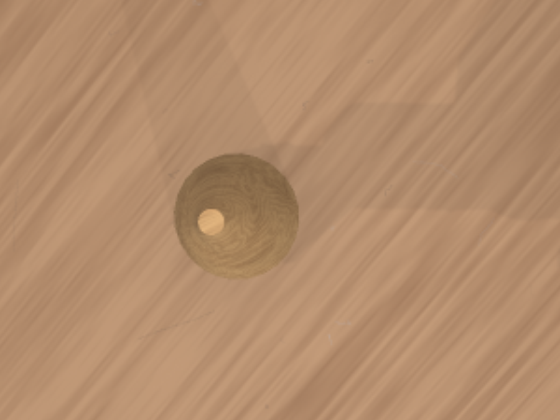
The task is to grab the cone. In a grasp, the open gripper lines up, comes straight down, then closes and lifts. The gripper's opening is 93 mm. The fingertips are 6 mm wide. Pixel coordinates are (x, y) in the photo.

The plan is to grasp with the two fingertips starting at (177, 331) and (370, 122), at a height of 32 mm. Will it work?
No
